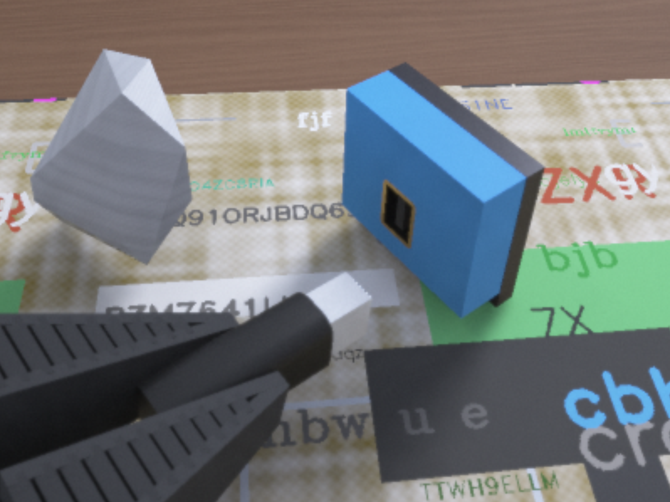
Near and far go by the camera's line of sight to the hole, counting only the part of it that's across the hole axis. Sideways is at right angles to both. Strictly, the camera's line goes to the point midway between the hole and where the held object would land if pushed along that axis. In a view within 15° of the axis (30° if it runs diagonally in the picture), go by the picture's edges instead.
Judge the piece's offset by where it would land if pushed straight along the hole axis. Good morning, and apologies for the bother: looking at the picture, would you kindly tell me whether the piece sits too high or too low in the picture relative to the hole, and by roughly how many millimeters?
Too low, by 11.3 mm
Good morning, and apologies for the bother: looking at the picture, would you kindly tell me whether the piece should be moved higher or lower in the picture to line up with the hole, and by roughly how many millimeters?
Higher, by 11.3 mm
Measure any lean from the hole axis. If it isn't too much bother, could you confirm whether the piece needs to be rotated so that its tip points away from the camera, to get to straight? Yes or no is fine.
No
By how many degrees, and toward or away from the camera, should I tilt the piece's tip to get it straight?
2 degrees, toward the camera.
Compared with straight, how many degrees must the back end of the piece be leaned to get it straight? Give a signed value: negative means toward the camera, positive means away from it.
+2°
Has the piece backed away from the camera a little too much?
No
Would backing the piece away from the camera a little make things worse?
No
